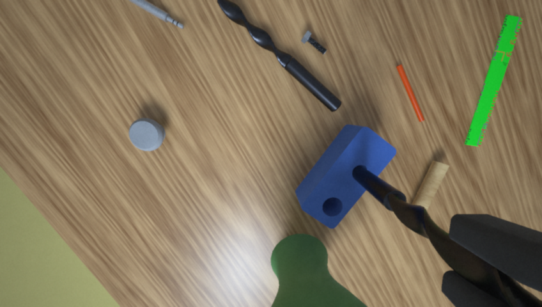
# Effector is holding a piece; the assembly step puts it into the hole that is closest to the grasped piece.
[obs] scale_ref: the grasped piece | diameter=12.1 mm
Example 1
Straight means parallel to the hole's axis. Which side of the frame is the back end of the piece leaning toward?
Left
